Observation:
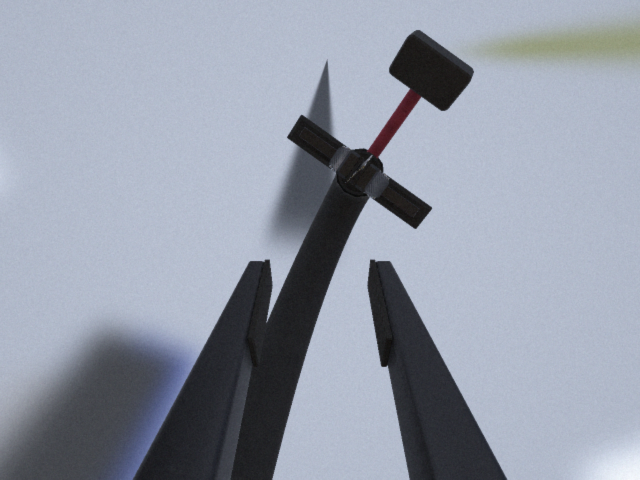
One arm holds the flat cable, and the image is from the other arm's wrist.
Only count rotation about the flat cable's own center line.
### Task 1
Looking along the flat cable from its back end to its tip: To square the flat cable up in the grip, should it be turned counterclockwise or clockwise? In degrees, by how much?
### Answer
Clockwise, 12°
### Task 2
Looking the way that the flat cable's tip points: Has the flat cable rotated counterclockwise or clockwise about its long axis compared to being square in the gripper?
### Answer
Counterclockwise
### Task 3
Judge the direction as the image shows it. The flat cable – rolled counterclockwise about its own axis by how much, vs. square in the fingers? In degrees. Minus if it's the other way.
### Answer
-12
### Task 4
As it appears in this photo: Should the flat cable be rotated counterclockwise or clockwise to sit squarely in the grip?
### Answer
Counterclockwise
